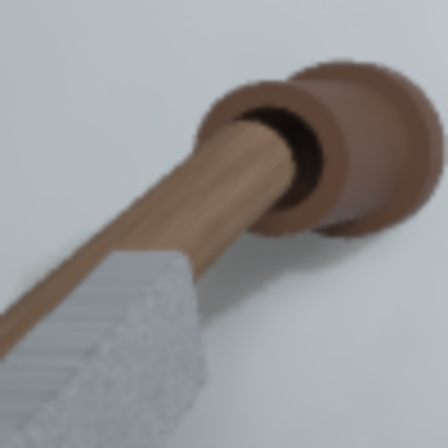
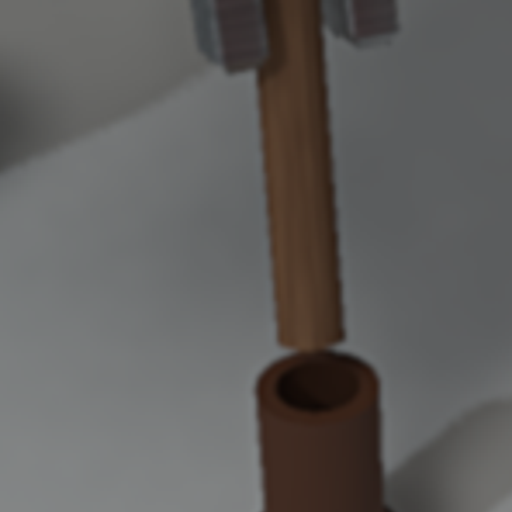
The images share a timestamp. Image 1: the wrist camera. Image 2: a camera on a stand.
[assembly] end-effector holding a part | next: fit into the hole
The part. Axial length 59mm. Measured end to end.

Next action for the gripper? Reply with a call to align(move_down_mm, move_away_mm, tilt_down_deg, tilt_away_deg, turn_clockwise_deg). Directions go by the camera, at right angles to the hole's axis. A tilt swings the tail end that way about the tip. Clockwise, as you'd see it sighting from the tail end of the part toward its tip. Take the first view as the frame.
align(-0.1, 0.4, -17, -6, 0)
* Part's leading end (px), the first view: (250, 162)
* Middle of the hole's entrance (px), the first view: (270, 159)
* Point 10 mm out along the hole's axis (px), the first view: (229, 164)
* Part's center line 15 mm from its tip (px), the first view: (174, 232)
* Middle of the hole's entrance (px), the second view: (317, 386)
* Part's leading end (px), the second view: (311, 340)
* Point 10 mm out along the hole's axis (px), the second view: (313, 309)
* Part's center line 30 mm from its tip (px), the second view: (289, 55)
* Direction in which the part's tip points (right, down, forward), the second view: [0.07, 0.94, 0.35]
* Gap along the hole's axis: 6.2 mm
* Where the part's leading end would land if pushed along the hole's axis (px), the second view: (314, 387)
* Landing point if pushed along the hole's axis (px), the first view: (275, 159)
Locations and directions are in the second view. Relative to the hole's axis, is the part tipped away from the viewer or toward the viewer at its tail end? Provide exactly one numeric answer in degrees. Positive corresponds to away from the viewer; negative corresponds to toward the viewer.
18
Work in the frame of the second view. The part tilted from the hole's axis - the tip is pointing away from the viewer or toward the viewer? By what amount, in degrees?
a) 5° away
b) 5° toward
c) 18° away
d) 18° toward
d
